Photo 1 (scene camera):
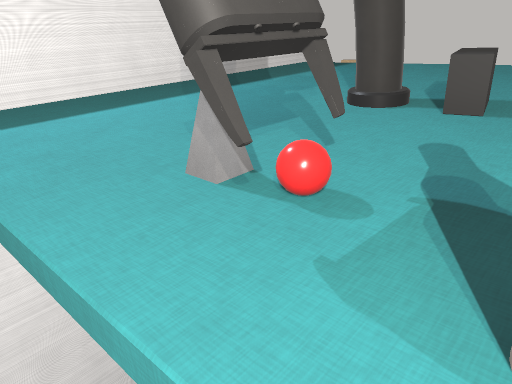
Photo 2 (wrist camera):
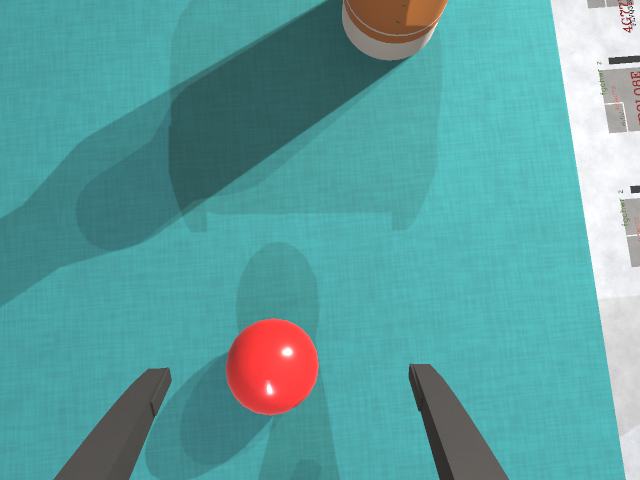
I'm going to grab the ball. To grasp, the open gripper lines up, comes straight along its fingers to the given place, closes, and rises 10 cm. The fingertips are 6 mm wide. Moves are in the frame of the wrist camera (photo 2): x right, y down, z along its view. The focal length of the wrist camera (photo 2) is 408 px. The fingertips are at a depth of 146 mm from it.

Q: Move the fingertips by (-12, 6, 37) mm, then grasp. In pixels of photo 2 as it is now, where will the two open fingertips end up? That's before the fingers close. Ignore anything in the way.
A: (173, 360) and (363, 357)

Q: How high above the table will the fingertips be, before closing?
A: 12 mm

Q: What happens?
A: It's held firmly, and lifts cleanly.

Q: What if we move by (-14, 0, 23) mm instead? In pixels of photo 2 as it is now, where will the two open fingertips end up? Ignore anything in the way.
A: (157, 355) and (363, 352)

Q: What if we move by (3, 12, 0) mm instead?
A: (178, 407) and (416, 403)

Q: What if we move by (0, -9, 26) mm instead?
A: (193, 333) and (395, 330)

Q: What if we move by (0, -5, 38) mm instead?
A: (201, 334) and (390, 331)
